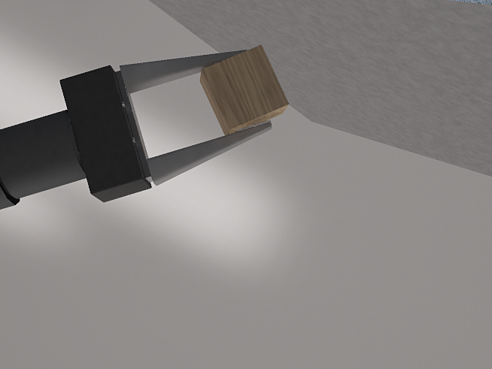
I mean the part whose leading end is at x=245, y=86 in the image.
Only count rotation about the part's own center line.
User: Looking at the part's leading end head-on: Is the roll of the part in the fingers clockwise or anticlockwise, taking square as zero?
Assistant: Anticlockwise
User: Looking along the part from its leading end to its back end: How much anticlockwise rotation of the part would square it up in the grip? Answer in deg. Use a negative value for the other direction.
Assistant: -9
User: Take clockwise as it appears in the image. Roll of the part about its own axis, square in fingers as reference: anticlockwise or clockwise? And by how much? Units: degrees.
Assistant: Anticlockwise, 9°
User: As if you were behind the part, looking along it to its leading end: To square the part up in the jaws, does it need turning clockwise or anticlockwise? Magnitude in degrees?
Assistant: Anticlockwise, 9°
